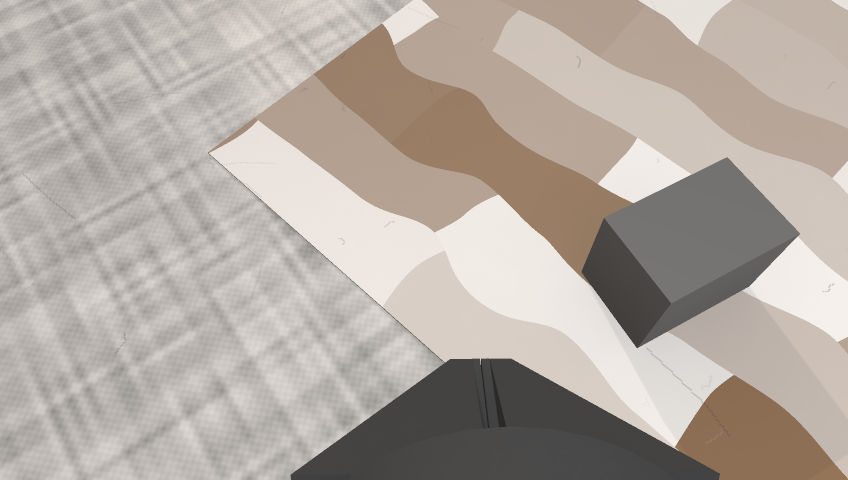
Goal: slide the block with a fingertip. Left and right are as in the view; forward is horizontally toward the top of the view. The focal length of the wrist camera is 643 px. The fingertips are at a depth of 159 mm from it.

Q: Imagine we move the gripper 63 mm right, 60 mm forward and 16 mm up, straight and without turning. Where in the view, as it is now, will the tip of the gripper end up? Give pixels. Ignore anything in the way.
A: (709, 141)

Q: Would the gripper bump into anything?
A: Yes

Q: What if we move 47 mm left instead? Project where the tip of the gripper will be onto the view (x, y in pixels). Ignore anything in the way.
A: (290, 378)

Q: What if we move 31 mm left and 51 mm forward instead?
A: (363, 205)
